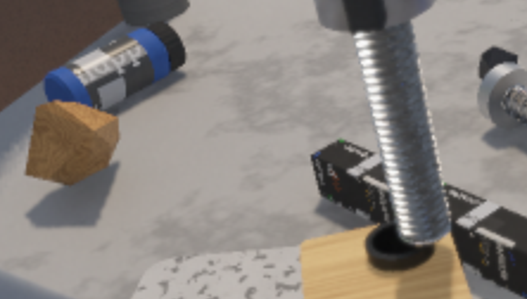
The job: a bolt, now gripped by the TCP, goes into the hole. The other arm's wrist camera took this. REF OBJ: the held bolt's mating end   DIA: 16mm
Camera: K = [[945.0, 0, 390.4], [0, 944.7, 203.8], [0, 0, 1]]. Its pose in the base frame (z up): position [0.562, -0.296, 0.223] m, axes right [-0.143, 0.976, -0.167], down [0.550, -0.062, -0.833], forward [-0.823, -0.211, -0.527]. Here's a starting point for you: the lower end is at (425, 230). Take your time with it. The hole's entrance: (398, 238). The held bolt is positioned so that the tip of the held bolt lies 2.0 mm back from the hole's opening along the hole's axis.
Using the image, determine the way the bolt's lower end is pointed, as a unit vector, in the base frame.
[-0.02, 0.02, -1.00]

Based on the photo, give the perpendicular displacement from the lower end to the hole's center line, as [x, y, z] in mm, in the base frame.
[0.5, -8.2, 0.0]

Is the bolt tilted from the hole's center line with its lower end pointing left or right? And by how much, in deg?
Right, 1 degree

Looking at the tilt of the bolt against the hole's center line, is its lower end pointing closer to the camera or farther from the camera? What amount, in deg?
Farther, 1 degree

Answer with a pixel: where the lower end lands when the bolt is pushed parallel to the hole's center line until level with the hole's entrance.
(426, 236)

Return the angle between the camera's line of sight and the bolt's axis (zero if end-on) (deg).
55 degrees

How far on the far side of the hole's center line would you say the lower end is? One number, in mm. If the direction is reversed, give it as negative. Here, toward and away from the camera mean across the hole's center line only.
-1

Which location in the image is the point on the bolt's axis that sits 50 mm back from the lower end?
(392, 76)

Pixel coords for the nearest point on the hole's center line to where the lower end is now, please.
(397, 232)

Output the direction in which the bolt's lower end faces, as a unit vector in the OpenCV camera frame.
[0.19, 0.82, 0.54]

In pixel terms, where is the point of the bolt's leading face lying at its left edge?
(401, 235)

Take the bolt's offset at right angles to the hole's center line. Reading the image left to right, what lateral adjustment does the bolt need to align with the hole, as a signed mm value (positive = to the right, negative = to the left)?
-8 mm

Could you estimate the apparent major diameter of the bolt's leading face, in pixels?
50 px

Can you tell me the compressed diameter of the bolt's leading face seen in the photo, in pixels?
28 px

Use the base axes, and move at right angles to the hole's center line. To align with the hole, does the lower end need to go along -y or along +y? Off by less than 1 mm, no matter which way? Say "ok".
-y

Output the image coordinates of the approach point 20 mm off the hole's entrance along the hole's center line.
(387, 180)

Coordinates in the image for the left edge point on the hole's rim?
(371, 243)
